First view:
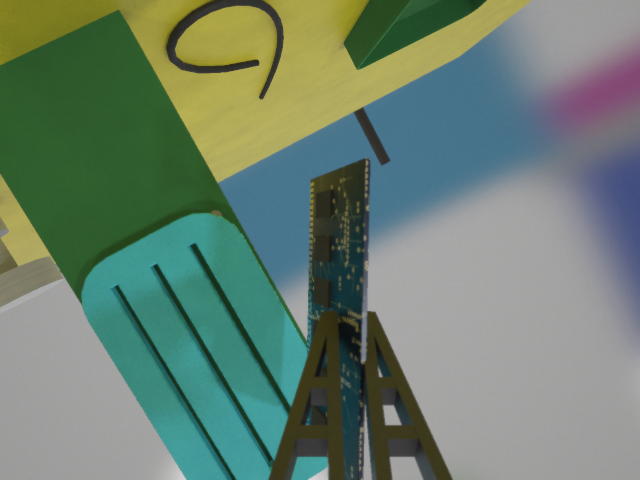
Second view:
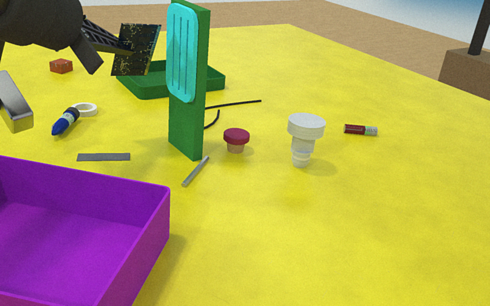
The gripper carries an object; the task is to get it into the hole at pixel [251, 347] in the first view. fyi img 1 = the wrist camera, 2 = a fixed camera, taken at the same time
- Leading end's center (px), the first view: [309, 303]
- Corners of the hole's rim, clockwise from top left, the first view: [189, 248], [196, 244], [310, 441], [303, 445]
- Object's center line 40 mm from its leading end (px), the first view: [353, 324]
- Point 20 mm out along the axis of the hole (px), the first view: [251, 364]
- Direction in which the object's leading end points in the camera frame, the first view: [-0.32, -0.01, 0.95]
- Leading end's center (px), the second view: [153, 51]
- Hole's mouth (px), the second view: [173, 51]
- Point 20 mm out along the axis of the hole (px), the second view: [158, 53]
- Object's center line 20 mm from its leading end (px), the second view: [137, 51]
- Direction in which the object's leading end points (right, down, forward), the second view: [0.88, -0.09, 0.47]
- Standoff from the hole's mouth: 12 mm
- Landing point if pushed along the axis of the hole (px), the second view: [162, 50]
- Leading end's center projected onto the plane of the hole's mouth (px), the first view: [305, 297]

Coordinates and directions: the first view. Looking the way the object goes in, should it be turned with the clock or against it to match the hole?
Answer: Against it

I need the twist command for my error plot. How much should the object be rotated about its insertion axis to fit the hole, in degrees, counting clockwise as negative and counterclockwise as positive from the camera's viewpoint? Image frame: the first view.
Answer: 31°

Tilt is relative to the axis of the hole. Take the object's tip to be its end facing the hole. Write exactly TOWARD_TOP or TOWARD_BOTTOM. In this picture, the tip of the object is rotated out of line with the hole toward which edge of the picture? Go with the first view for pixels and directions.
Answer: TOWARD_BOTTOM

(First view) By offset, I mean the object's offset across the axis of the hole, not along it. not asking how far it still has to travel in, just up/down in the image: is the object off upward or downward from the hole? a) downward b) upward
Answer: b

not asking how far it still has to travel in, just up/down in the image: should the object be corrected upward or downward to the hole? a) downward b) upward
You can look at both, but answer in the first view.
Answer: a

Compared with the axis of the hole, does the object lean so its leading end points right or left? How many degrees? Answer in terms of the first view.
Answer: Left, 10 degrees

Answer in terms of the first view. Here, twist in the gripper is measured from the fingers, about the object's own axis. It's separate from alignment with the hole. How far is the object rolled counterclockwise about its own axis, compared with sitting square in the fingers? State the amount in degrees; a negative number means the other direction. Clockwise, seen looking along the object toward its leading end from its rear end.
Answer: -1
